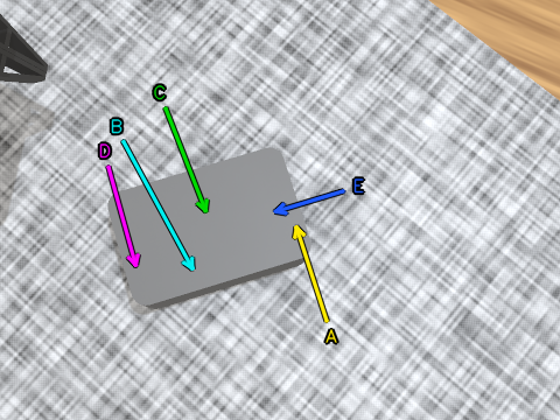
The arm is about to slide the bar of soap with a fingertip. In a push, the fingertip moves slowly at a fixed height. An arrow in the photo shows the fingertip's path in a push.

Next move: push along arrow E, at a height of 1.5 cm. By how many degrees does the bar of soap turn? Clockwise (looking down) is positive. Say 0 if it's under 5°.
0
